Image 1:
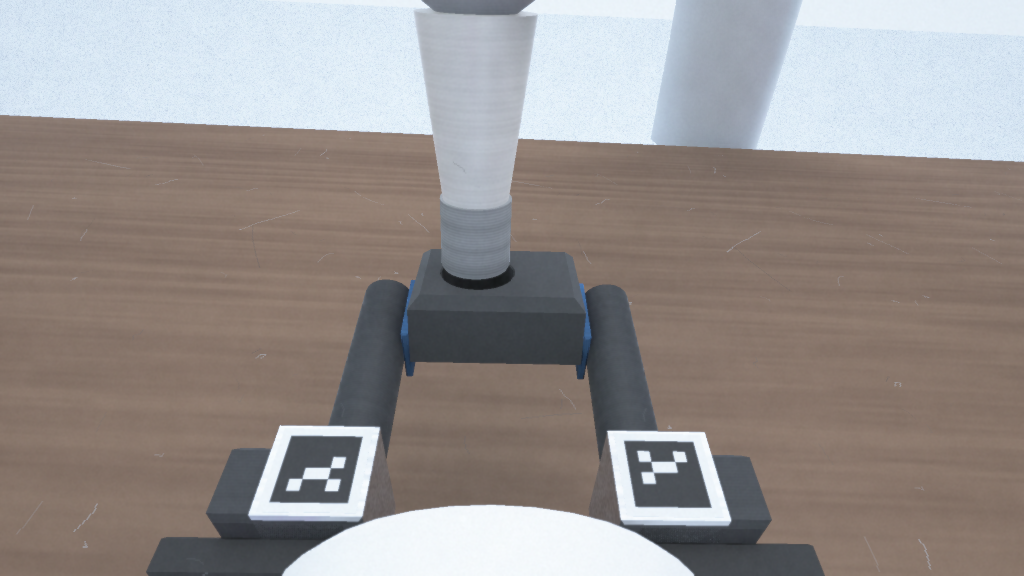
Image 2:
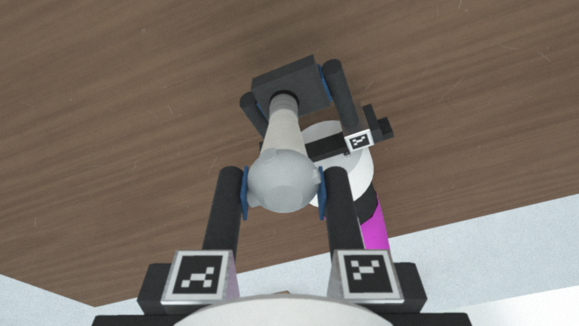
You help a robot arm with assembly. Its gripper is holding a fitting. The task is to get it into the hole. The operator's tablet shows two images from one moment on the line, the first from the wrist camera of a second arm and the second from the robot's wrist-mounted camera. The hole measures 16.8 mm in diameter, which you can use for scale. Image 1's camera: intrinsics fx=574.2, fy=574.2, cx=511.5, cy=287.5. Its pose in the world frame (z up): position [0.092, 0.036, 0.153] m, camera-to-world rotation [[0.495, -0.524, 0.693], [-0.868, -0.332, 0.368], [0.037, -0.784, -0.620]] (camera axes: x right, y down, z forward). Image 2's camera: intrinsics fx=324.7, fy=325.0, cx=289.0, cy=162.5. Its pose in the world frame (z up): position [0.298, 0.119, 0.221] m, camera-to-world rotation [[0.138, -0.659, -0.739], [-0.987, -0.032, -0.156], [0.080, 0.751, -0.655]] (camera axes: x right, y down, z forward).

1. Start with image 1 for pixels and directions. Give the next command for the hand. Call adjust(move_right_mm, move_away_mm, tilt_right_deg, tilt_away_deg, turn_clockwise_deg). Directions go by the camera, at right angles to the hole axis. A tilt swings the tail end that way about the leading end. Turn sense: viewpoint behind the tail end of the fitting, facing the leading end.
adjust(0.5, 0.2, 0, 0, 0)
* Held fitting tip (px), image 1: [475, 264]
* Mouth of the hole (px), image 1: [477, 271]
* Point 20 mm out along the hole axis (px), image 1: [478, 189]
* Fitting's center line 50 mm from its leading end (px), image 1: [476, 26]
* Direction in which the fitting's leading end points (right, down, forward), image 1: [-0.03, 0.88, 0.48]
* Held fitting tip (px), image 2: [283, 105]
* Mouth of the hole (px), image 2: [284, 103]
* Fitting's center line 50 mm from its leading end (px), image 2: [283, 162]
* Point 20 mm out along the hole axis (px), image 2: [284, 122]
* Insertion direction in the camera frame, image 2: [-0.01, -0.65, 0.76]
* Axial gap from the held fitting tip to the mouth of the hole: 2.0 mm
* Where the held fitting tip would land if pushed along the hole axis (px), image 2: [283, 103]
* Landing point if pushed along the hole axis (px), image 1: [475, 272]
